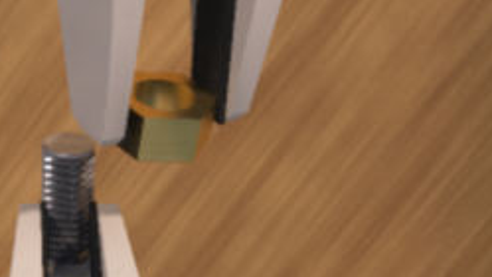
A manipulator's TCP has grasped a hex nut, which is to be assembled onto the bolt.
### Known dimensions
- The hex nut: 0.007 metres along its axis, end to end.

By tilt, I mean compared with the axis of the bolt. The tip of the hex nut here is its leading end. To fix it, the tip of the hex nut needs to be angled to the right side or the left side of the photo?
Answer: It needs to be angled to the right side.
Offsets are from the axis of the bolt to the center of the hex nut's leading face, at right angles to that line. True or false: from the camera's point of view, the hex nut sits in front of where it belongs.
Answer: True
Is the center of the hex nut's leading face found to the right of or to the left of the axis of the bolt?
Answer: Right
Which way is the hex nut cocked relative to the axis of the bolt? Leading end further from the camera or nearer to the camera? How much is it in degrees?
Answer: Further, 3°
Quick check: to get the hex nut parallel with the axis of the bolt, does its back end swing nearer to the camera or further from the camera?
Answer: Further
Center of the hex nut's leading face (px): (155, 138)
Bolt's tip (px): (68, 143)
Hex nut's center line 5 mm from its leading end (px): (161, 106)
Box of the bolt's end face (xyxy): [42, 131, 95, 155]
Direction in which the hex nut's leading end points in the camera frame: [-0.06, 0.82, 0.57]
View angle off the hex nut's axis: 61°
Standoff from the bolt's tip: 4.4 mm
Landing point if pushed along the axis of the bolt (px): (154, 167)
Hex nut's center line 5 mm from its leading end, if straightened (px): (158, 105)
